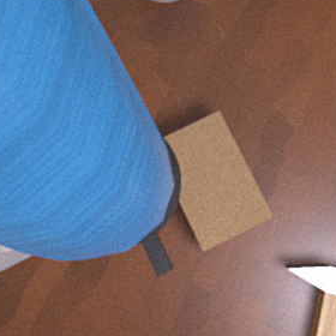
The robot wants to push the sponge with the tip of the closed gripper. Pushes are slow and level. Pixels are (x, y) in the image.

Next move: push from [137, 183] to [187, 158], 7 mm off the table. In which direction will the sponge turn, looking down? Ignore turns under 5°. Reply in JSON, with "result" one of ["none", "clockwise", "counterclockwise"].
{"result": "clockwise"}

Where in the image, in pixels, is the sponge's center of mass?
[210, 179]
